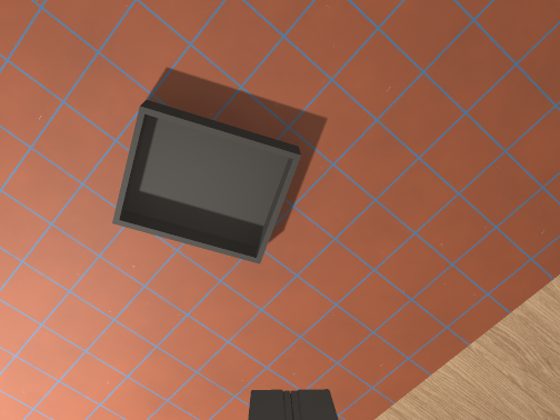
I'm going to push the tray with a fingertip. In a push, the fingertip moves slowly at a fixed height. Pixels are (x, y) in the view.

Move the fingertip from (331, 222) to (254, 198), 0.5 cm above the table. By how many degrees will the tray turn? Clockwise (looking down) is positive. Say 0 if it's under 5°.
0
